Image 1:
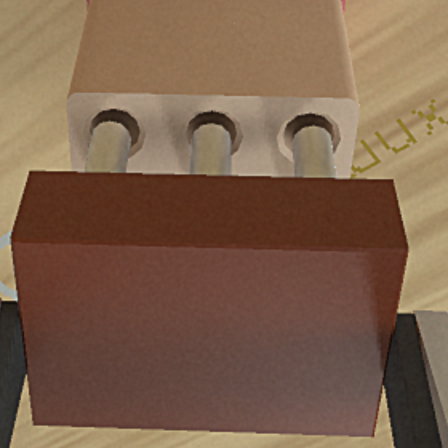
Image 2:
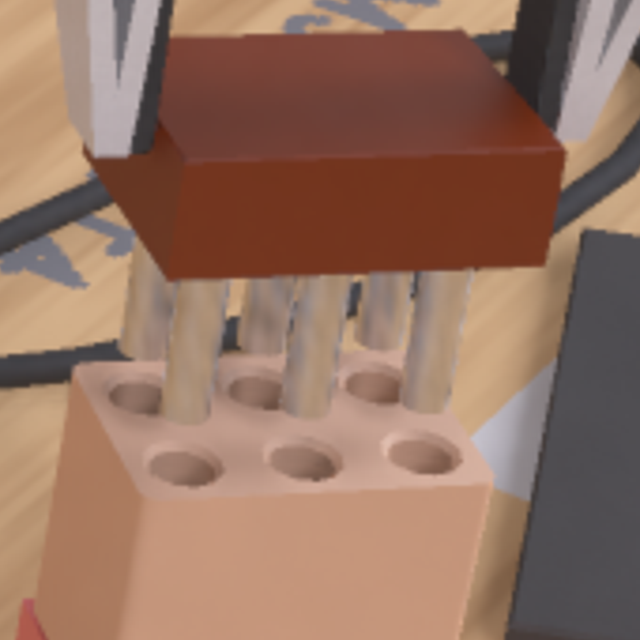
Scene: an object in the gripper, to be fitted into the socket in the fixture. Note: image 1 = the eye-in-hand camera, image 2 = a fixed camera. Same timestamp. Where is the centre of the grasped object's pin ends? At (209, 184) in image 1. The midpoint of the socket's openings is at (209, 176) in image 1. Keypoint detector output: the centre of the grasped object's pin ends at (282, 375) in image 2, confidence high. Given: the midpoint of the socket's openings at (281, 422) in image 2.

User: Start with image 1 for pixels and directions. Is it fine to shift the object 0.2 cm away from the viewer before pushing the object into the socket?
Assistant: Not yet. Tilt the object's rear end 3° away from the viewer, pivoting on its leading end. Then make that move, and guide it straight in.
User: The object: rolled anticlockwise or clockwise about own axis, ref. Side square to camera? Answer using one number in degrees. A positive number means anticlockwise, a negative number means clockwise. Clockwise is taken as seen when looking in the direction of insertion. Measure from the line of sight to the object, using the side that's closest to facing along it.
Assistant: 0
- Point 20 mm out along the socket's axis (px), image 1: (206, 278)
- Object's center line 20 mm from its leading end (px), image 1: (206, 283)
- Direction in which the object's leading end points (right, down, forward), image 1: [0.05, -0.64, 0.77]
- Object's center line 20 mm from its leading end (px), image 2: (313, 190)
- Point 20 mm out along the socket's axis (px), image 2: (316, 243)
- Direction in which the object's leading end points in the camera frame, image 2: [-0.08, 0.89, 0.44]
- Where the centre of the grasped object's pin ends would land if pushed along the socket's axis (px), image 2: (275, 412)
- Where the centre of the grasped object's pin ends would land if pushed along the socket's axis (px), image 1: (210, 164)
